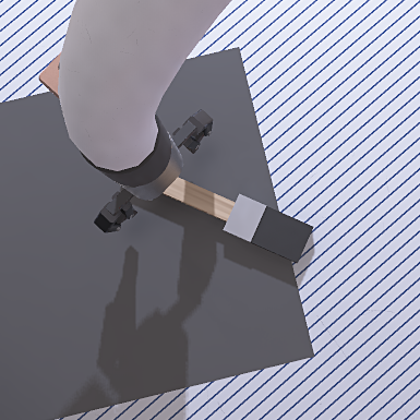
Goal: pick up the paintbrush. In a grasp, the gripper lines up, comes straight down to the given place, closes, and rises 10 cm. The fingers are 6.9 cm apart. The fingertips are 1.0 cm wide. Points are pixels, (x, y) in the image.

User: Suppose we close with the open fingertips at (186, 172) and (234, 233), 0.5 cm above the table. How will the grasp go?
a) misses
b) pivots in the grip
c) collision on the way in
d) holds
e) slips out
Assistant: c
